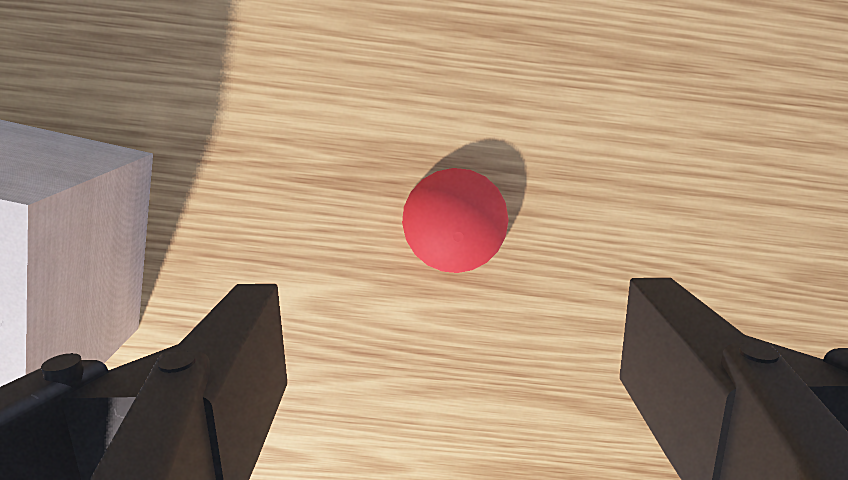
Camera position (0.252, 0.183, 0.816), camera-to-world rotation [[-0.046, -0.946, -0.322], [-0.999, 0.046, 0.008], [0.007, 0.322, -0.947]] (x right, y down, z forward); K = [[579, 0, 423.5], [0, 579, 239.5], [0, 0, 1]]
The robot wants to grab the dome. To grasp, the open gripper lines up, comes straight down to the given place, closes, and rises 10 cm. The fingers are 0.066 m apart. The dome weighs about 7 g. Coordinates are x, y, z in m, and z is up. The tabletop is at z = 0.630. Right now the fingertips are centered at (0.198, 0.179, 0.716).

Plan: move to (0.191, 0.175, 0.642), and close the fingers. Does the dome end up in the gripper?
No

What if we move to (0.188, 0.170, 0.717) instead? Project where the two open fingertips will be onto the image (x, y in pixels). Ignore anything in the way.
(334, 383) and (670, 378)

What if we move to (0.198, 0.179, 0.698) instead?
(300, 297) and (597, 293)

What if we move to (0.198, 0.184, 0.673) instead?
(299, 258) and (549, 254)

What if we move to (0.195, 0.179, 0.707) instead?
(295, 329) and (608, 324)

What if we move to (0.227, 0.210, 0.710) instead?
(105, 191) and (455, 186)

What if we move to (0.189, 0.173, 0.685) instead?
(340, 308) and (604, 304)
